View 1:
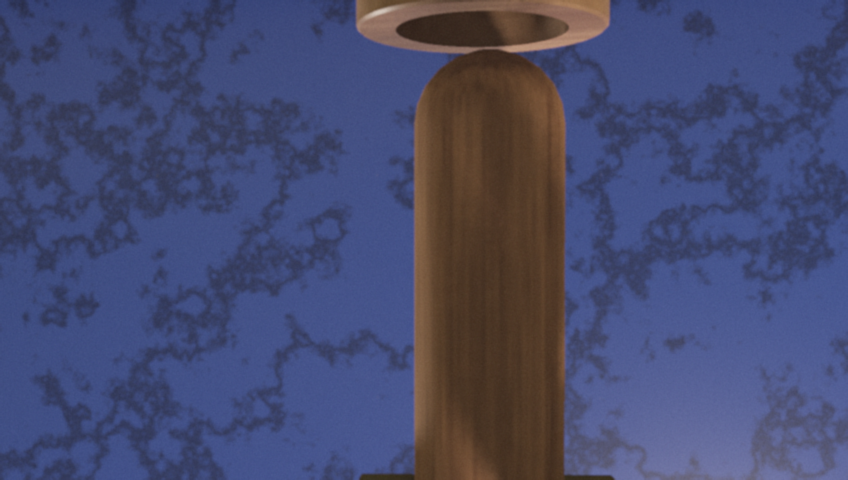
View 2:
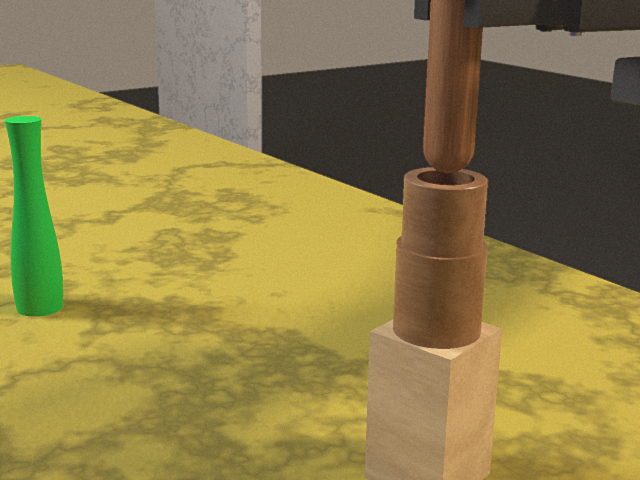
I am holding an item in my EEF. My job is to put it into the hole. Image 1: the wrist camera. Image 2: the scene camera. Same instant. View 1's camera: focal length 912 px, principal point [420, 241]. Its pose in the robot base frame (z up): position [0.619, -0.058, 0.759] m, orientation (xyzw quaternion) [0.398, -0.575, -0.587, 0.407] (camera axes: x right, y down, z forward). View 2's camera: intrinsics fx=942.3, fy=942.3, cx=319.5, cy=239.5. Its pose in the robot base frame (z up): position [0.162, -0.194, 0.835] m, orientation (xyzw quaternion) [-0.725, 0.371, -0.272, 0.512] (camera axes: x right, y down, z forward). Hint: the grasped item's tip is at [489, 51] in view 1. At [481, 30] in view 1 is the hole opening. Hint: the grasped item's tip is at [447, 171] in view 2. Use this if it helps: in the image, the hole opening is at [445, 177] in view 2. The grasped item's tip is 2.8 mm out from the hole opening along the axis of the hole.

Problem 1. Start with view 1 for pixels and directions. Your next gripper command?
Shift the item 1.1 mm left. Then slide it straight in.
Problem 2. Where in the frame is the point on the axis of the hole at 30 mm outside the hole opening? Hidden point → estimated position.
[481, 250]
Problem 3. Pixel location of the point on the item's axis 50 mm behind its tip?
[489, 414]
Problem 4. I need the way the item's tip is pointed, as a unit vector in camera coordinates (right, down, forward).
[0.00, -1.00, -0.02]
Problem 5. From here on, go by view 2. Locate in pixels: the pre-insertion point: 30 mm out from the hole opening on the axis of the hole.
[450, 105]
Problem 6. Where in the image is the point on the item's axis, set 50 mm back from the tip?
[454, 48]
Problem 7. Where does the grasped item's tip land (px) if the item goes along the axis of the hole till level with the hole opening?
[446, 178]
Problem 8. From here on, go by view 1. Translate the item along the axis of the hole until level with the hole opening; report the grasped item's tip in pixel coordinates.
[489, 31]
